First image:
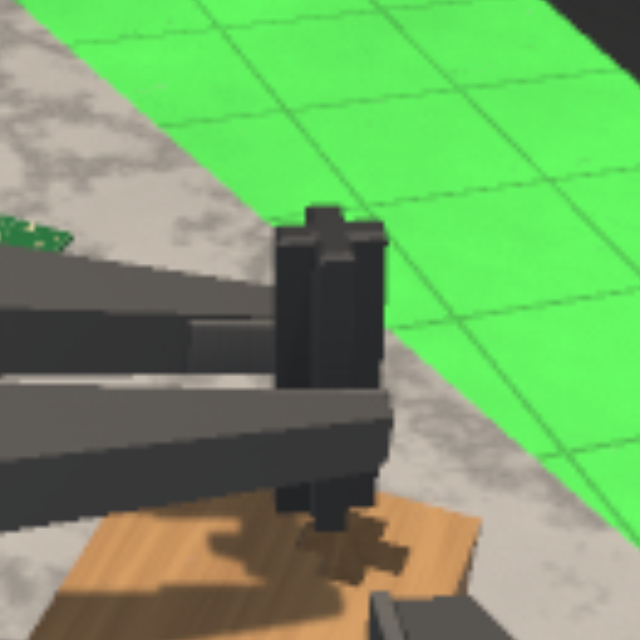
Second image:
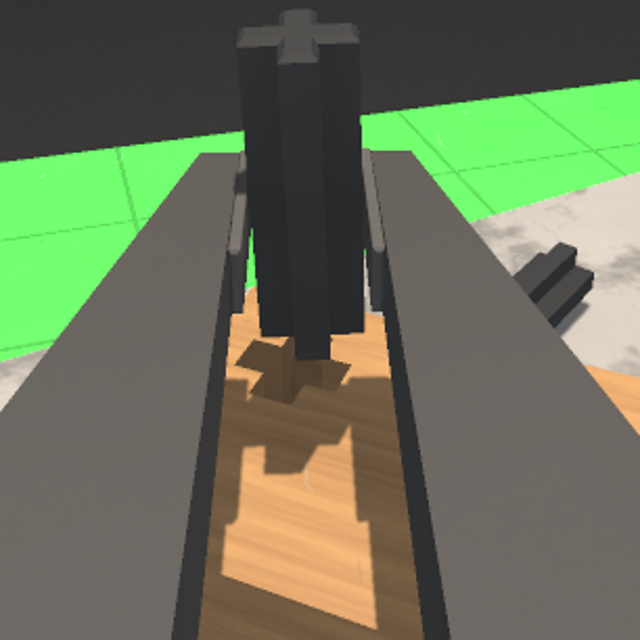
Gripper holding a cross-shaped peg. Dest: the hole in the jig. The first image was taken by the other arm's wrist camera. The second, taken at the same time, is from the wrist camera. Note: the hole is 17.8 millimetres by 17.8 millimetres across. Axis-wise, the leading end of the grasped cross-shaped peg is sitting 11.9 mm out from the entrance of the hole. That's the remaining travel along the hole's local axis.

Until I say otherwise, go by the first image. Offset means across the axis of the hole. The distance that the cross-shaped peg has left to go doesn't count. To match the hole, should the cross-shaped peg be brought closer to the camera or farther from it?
Farther
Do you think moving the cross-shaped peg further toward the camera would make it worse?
Yes
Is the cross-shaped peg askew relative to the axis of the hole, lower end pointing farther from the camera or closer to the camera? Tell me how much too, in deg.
closer, 1 deg
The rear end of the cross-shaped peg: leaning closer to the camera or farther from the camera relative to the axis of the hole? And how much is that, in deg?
farther, 1 deg
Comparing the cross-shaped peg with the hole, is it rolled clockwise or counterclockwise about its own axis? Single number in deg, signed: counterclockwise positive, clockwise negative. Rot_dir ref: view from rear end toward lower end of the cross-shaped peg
24
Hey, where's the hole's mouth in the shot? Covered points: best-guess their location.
x=353, y=548
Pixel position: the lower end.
x=324, y=504
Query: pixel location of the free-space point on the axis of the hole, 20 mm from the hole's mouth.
x=367, y=450
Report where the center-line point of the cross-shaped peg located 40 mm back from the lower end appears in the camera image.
x=329, y=284
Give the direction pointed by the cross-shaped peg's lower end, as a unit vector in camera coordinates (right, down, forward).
[0.04, 0.79, 0.61]
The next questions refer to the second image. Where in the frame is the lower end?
x=312, y=328
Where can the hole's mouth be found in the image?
x=292, y=364
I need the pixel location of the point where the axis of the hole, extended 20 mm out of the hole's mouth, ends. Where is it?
x=290, y=259
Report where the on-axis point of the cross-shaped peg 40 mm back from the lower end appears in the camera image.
x=300, y=95
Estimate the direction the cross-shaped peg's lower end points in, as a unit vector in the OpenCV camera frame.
[0.03, 0.88, 0.46]
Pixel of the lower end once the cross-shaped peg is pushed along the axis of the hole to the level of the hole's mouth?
x=313, y=390
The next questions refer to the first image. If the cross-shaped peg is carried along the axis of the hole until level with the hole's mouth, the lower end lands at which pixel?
x=316, y=561
